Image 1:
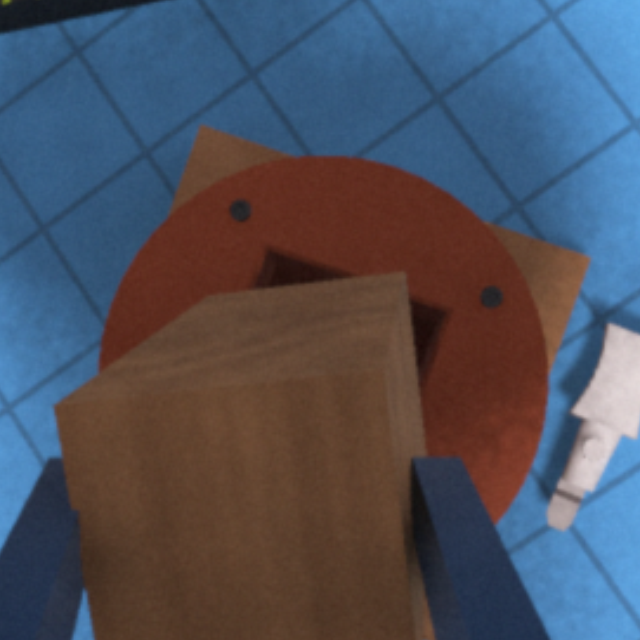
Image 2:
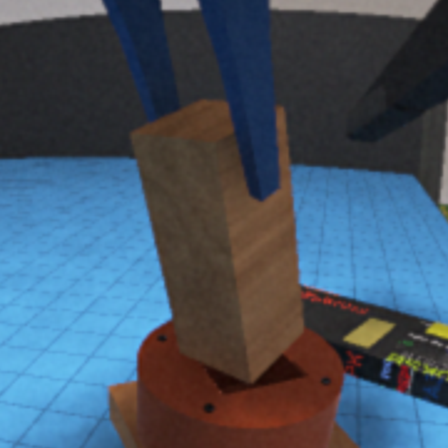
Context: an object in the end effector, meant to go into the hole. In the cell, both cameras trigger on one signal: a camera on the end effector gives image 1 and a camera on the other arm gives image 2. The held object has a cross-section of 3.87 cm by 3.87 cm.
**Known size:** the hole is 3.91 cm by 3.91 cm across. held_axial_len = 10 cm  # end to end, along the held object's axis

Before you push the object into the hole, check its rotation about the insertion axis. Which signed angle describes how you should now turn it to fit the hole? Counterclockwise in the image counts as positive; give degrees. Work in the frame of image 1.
-26°

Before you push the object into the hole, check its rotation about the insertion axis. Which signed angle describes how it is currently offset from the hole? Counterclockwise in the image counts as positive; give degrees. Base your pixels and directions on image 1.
+26°

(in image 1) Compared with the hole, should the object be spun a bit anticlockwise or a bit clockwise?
clockwise

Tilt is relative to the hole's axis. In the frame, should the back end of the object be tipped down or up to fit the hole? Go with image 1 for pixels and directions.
up

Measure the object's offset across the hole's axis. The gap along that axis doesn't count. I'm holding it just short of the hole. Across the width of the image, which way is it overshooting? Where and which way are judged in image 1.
To the left.

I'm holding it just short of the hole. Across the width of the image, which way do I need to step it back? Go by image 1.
To the right.

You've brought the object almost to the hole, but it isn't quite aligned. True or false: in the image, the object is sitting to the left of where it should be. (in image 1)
True

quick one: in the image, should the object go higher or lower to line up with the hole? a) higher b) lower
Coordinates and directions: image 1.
a

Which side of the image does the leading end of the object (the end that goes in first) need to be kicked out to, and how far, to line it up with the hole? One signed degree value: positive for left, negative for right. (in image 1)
4°

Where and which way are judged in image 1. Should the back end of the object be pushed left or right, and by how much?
Right, 4°

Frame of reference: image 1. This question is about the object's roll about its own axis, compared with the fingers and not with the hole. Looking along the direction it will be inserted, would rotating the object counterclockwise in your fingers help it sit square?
No

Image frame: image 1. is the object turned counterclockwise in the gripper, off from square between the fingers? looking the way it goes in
yes
